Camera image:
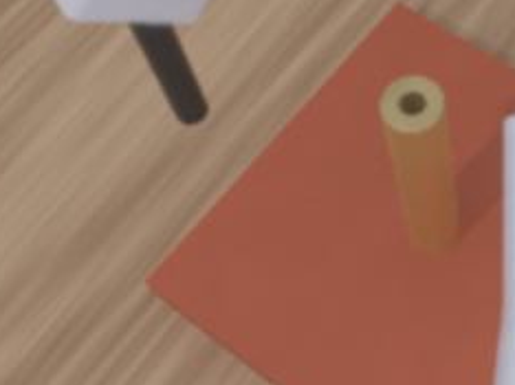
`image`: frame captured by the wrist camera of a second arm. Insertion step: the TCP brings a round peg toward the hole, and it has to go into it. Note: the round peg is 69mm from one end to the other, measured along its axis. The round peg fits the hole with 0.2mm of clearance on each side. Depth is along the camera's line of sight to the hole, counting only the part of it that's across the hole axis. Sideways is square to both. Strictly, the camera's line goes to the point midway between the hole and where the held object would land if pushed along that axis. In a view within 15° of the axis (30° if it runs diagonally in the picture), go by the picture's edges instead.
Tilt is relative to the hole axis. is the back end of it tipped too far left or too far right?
right
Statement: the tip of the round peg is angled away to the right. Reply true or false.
false
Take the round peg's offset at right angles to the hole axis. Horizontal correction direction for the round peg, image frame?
right
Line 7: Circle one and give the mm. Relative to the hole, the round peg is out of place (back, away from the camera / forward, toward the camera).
Forward, toward the camera, 10.8 mm
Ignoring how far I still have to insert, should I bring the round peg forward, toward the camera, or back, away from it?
I should bring it back.
